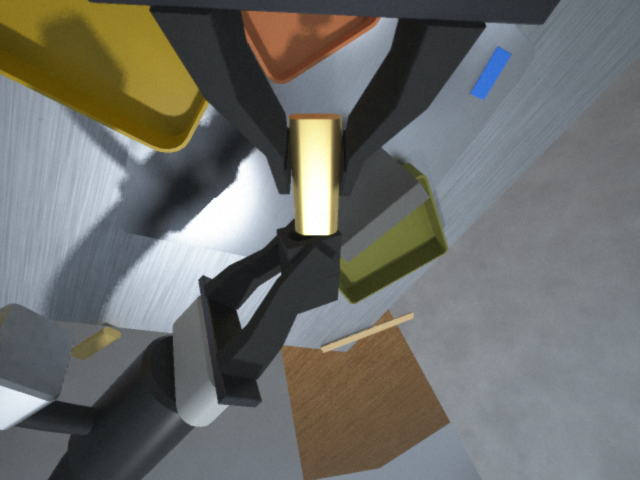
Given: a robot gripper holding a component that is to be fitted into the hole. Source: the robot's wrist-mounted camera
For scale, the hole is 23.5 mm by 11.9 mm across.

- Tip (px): (316, 228)
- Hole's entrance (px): (308, 231)
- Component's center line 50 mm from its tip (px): (315, 128)
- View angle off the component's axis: 56 degrees
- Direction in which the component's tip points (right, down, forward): [0.00, 0.80, 0.59]
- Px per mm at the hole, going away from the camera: 1.0
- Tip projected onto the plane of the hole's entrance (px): (316, 240)
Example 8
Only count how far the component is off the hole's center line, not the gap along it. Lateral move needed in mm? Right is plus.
-4 mm
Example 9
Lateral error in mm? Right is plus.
4 mm
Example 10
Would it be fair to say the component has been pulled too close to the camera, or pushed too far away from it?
pulled
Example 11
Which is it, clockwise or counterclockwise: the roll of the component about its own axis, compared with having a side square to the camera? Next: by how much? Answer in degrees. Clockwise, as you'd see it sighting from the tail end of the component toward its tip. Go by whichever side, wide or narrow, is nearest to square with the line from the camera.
Clockwise, 1 degree
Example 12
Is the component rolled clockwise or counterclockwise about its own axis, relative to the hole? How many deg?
Clockwise, 25 degrees
